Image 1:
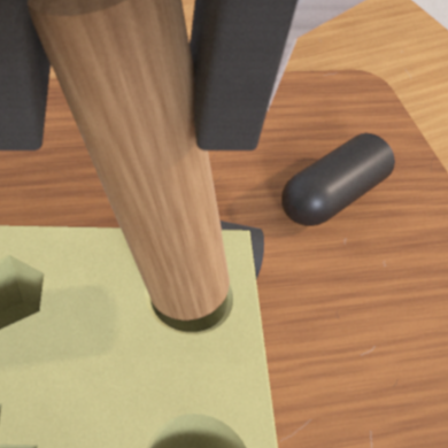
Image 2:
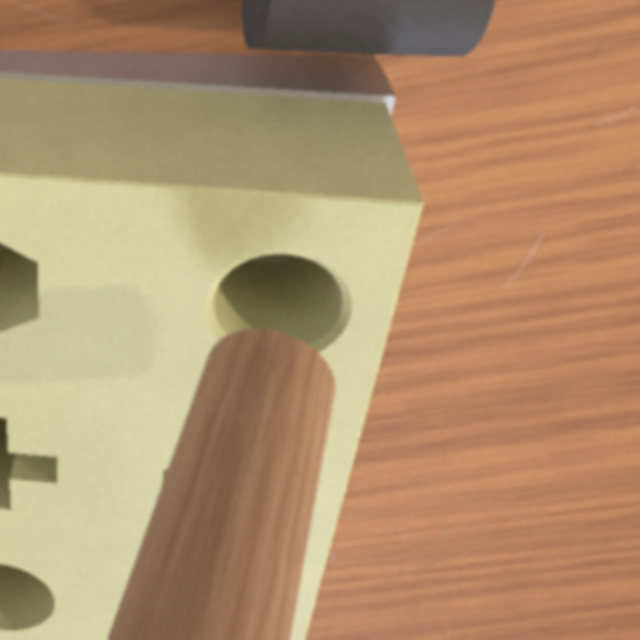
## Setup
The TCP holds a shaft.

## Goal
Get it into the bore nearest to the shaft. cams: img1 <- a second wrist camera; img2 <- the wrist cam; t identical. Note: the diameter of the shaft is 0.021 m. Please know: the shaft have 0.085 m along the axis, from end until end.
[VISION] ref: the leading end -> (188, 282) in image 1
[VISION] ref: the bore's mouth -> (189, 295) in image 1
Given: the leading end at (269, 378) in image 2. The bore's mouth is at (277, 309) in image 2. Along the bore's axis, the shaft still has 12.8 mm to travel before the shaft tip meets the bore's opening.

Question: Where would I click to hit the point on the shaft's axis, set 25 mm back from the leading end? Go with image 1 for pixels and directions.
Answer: (171, 226)

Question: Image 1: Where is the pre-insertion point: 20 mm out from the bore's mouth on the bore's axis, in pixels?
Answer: (197, 254)

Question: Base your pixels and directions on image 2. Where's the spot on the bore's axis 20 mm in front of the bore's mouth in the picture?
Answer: (287, 395)

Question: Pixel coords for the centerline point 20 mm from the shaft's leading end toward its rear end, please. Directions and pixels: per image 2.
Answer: (243, 474)

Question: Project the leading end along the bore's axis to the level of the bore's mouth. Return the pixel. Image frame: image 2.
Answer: (264, 326)

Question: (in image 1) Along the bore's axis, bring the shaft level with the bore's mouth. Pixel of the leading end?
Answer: (183, 307)

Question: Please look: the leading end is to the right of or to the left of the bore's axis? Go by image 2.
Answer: left

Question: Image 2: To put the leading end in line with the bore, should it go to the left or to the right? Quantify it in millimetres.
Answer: 2.5 mm right

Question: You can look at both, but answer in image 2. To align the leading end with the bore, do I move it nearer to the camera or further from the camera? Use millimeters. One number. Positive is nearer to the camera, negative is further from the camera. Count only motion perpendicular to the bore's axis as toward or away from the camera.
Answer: 3.5

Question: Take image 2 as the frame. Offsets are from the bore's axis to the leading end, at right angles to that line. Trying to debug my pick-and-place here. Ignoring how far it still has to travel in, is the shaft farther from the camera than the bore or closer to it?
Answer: Farther

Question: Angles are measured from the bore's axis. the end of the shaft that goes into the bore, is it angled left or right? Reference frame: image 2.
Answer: right

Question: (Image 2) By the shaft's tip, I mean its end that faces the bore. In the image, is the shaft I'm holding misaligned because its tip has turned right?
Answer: Yes
